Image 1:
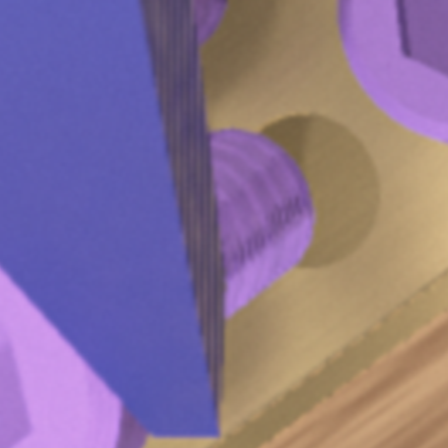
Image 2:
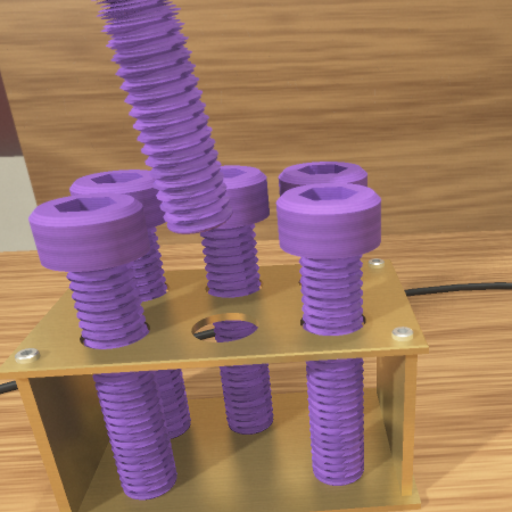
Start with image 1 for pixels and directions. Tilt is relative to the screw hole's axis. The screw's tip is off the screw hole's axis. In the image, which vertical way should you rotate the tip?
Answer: Down
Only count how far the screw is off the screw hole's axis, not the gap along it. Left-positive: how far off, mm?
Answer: 1 mm
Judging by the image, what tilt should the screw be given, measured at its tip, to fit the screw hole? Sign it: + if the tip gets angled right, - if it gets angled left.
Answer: -2°
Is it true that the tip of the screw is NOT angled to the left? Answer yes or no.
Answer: yes
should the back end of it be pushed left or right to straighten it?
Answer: right
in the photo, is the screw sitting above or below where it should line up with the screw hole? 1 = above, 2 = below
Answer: 2
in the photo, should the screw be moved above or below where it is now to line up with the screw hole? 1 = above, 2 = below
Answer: 1
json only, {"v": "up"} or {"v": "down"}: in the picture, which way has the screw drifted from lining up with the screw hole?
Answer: {"v": "down"}
